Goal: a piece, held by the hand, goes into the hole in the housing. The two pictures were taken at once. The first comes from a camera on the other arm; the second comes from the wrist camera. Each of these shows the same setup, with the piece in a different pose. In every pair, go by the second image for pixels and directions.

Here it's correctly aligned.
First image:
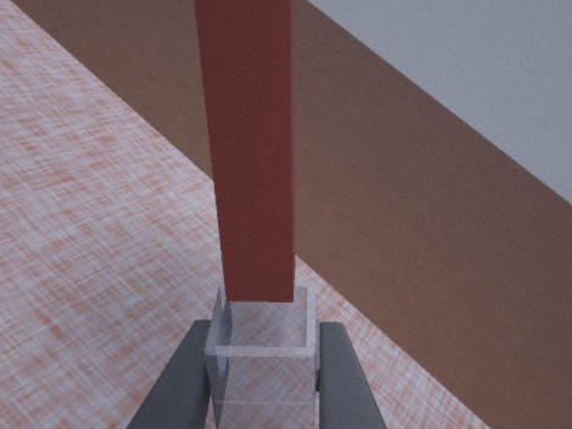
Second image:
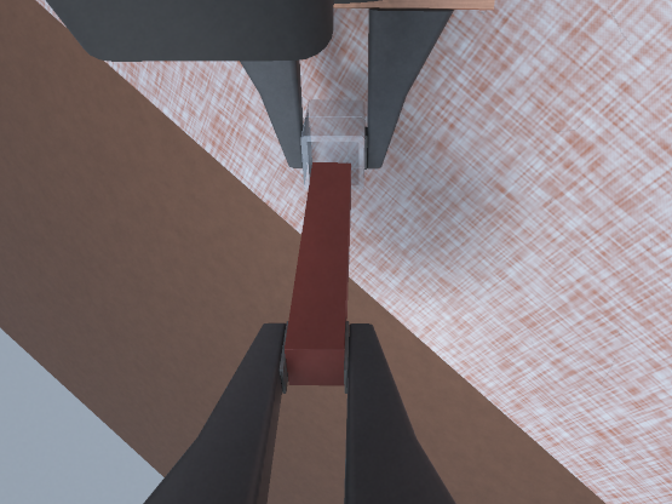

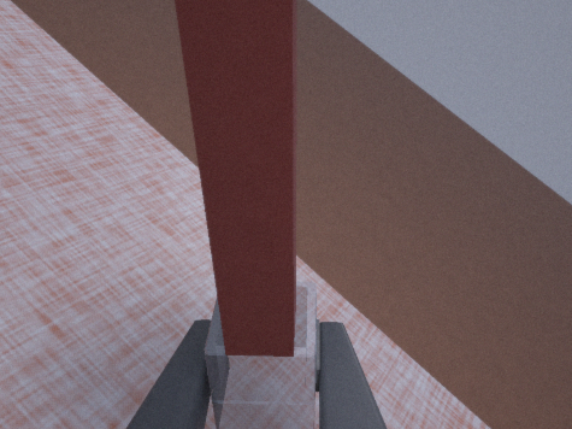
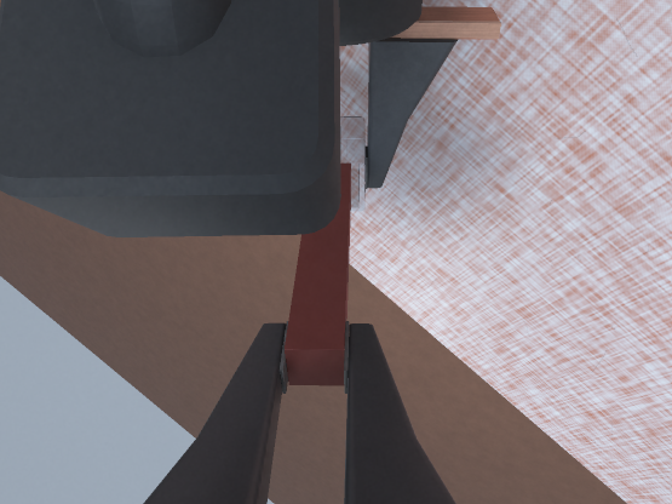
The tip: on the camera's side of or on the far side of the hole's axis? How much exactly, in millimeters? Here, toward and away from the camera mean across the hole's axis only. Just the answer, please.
7.2 mm to the camera's side
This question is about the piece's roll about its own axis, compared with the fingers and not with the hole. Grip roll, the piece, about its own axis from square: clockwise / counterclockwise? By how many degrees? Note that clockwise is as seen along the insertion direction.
0°
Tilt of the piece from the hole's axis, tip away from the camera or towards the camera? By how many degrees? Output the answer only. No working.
6° away
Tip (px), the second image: [332, 178]
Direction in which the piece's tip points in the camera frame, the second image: [-0.01, -0.61, 0.79]

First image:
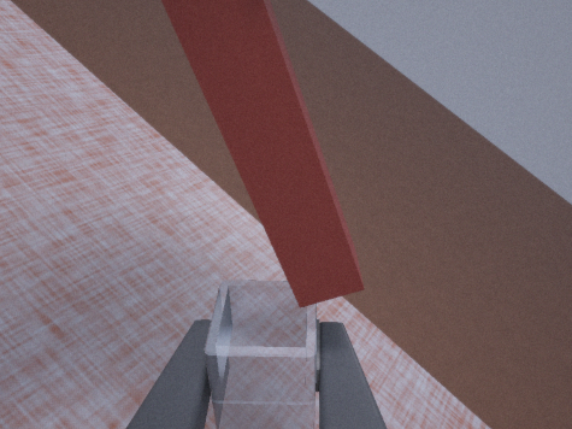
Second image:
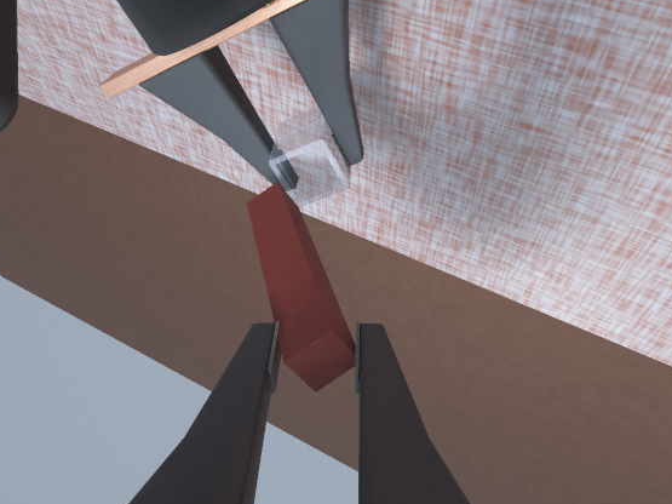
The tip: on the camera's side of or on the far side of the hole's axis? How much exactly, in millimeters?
9.2 mm to the far side
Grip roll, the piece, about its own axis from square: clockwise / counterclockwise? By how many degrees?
31° counterclockwise
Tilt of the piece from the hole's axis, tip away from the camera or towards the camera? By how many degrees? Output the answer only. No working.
12° away
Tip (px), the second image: [273, 205]
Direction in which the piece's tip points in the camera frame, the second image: [-0.30, -0.47, 0.83]
